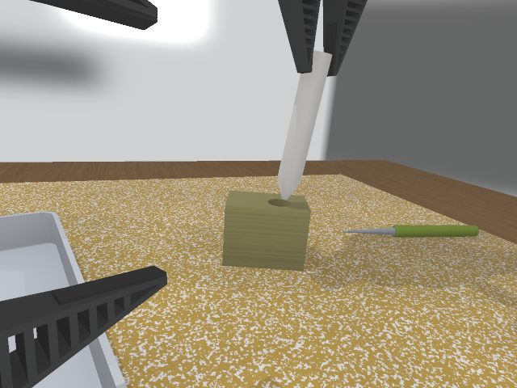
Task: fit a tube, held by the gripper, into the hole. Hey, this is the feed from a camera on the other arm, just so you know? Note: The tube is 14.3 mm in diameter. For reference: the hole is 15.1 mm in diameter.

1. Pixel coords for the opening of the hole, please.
[279, 202]

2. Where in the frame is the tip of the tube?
[284, 198]

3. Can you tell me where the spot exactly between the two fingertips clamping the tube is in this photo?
[317, 74]

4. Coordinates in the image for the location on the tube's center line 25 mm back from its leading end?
[293, 160]

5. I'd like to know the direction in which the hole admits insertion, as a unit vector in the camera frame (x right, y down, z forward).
[-0.07, 0.96, 0.29]

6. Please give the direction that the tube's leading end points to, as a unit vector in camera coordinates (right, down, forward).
[-0.19, 0.92, 0.35]

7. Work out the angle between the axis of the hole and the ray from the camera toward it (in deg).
72.2

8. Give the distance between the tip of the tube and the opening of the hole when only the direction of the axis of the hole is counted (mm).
4.1

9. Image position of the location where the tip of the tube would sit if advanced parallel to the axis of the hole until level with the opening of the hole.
[283, 205]

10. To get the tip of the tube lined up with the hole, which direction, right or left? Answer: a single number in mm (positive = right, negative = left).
-2.9

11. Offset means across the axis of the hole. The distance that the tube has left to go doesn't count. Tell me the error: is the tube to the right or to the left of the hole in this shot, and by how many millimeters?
To the right, 2.9 millimeters

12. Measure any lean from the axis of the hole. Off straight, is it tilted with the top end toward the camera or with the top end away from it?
Top toward

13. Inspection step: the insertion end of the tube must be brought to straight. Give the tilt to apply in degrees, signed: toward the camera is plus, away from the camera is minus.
3.4°

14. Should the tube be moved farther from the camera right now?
Yes

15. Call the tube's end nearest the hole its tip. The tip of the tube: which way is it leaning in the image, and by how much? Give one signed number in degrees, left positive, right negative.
6.9°

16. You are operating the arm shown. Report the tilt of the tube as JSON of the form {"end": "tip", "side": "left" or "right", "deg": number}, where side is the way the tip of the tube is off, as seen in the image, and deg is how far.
{"end": "tip", "side": "left", "deg": 6.9}

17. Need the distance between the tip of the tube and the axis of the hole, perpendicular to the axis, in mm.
5.1
